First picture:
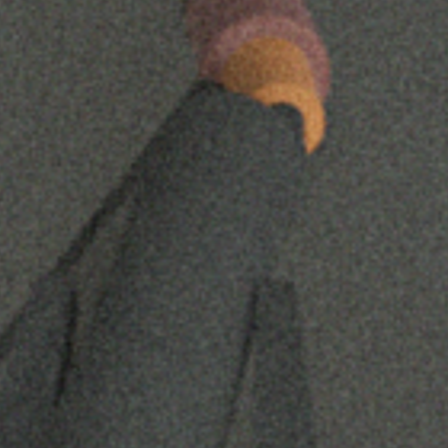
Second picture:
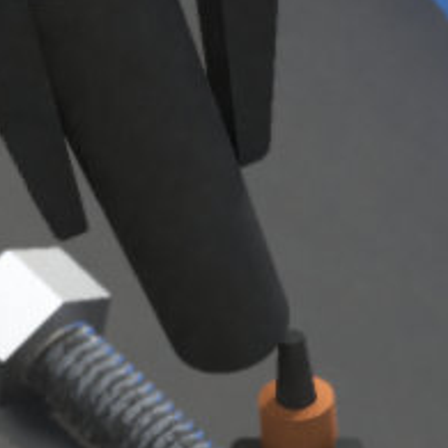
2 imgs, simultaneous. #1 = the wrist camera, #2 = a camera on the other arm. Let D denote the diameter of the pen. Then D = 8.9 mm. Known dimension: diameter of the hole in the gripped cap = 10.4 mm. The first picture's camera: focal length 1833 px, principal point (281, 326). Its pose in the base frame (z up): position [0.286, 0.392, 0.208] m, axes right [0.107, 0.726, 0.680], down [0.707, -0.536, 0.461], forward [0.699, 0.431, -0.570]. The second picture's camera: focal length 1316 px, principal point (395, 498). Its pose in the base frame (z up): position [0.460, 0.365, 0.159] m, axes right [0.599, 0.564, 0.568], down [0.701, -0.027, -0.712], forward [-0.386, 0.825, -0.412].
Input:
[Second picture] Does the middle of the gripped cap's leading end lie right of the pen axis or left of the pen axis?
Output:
left

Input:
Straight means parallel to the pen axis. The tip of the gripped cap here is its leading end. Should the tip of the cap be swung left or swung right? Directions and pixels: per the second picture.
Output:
It should be swung left.

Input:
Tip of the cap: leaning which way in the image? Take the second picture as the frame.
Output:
Right

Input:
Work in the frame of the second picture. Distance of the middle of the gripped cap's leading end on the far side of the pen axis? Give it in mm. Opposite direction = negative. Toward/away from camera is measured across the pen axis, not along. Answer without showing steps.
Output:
0

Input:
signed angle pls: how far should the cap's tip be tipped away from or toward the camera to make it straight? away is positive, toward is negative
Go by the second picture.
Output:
-18°

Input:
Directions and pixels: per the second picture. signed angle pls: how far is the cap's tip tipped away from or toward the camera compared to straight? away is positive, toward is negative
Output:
+18°
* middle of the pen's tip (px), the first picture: (292, 156)
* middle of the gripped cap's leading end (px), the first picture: (230, 149)
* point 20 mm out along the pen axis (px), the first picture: (324, 252)
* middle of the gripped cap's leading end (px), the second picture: (230, 324)
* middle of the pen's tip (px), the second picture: (291, 336)
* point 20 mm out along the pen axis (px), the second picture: (277, 158)
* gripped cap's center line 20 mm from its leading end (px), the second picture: (171, 189)
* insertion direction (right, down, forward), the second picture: [0.01, 0.74, 0.67]
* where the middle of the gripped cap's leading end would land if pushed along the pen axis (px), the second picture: (232, 344)
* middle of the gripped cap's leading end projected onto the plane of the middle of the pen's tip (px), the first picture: (227, 139)

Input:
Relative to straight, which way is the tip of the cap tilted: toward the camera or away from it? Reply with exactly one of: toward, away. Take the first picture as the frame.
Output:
toward

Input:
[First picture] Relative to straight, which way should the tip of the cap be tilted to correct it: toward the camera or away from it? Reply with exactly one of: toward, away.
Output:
away
